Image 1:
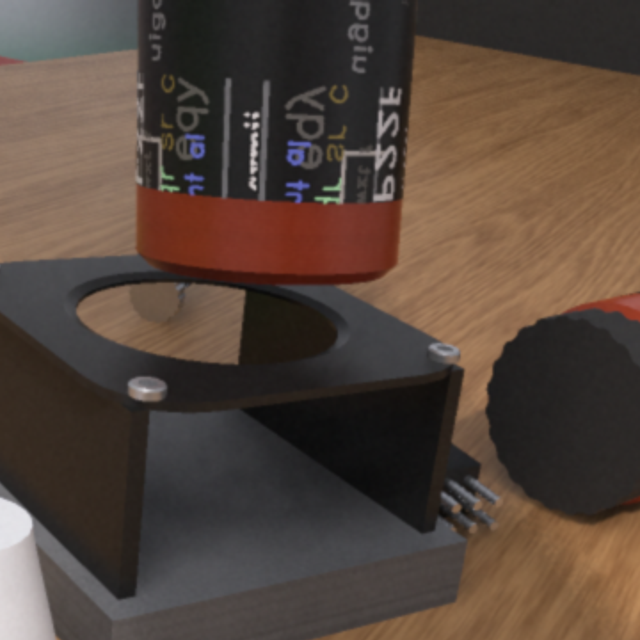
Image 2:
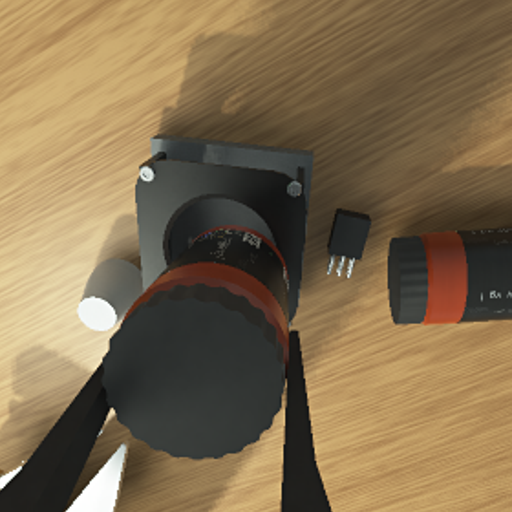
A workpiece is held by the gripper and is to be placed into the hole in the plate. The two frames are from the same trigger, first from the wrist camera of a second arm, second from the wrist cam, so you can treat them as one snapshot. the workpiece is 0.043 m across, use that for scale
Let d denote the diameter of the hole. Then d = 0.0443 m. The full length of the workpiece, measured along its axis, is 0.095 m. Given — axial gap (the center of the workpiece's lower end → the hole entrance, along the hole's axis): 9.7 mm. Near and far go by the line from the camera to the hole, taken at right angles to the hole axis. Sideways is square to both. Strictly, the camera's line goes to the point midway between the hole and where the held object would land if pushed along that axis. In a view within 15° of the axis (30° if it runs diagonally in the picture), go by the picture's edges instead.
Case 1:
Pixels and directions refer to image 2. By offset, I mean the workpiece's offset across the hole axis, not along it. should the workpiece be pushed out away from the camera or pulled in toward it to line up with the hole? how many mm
pulled in toward the camera, 4.4 mm
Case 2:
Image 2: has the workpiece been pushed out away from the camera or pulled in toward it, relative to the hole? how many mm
pushed out away from the camera, 4.4 mm
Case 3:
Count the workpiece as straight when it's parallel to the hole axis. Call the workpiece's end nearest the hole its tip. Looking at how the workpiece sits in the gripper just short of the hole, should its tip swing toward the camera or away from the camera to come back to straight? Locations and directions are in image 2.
Its tip should swing 9° toward the camera.
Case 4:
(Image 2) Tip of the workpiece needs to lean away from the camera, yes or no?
No
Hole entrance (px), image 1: [208, 313]
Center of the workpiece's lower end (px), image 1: [266, 267]
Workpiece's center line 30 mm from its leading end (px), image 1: [275, 75]
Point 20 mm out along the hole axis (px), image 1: [220, 195]
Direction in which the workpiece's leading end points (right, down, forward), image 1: [-0.06, 0.94, 0.32]
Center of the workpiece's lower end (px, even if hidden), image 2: [234, 279]
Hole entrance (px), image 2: [222, 253]
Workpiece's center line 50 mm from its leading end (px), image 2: [219, 319]
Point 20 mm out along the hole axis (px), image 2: [214, 272]
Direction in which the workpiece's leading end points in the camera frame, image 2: [-0.05, -0.41, 0.91]
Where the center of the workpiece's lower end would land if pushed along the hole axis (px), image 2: [237, 270]
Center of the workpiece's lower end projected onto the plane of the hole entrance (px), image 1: [260, 323]
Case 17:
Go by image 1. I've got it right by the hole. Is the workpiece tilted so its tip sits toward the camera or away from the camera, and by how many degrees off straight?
Tip toward the camera, 8°
